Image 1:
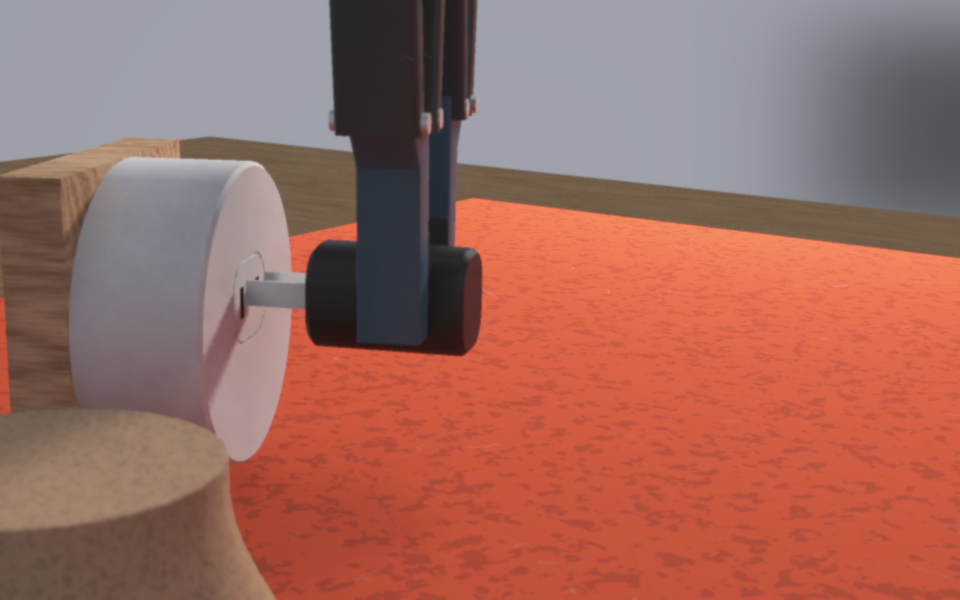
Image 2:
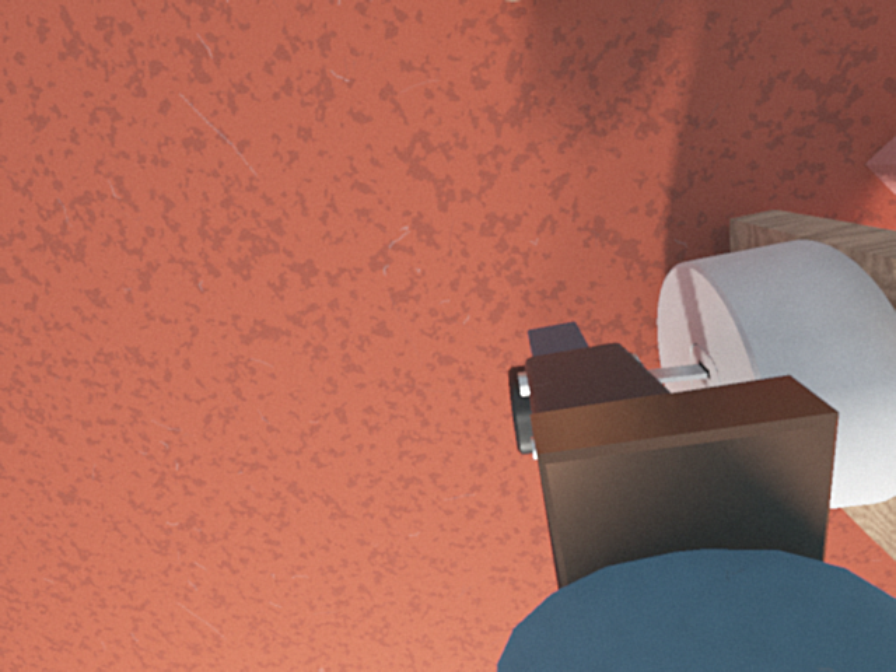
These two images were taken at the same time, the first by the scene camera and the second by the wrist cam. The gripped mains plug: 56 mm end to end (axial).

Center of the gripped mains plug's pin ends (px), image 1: (255, 287)
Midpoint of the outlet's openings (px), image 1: (249, 297)
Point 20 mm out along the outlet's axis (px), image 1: (327, 301)
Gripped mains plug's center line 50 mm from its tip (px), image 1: (449, 300)
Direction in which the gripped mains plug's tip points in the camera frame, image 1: [-0.98, -0.06, 0.19]
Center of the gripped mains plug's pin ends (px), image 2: (702, 389)
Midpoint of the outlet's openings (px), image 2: (705, 388)
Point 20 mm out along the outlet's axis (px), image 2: (635, 399)
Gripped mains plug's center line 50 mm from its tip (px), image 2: (531, 407)
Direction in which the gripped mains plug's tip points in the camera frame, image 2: [0.98, -0.13, -0.15]
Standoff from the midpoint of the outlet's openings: 1.8 mm
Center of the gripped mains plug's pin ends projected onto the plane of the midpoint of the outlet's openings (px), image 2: (709, 388)
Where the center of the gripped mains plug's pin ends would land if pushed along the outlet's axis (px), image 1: (247, 287)
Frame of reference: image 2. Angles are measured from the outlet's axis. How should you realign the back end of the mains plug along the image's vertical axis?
Tilt it down
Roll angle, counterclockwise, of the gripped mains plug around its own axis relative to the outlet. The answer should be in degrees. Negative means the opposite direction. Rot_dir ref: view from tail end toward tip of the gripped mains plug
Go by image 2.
-2
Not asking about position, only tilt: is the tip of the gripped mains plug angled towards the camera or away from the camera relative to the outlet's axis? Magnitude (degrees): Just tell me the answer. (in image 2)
Away, 1°
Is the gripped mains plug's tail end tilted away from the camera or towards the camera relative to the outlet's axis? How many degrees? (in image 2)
Towards, 1°
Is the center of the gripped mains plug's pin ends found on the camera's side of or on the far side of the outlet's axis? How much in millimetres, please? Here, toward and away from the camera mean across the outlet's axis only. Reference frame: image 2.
Camera's side, 3.2 mm
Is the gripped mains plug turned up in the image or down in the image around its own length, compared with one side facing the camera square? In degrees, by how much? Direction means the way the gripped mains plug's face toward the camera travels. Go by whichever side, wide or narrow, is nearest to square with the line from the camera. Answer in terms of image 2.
Down, 32°
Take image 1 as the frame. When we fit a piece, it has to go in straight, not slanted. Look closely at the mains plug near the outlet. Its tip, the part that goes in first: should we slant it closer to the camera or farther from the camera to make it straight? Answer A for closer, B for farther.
A
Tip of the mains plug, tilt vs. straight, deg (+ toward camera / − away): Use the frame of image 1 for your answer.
-3°
